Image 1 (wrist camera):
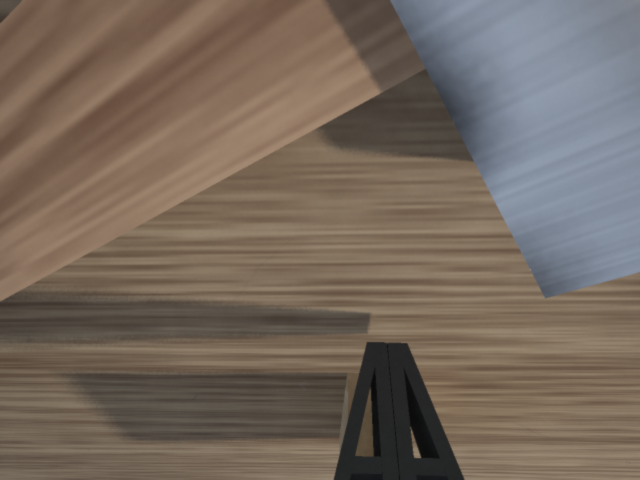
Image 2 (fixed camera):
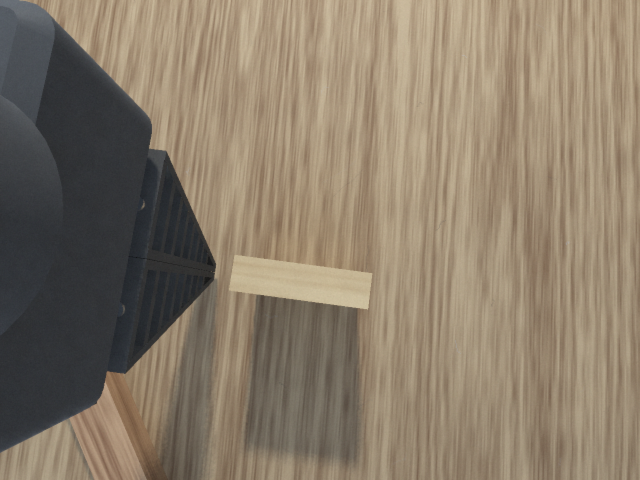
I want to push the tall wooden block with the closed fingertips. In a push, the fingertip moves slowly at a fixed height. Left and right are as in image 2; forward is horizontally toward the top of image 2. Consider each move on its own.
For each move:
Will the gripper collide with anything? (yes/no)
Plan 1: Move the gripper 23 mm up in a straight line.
no
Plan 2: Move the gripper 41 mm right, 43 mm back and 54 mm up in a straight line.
yes
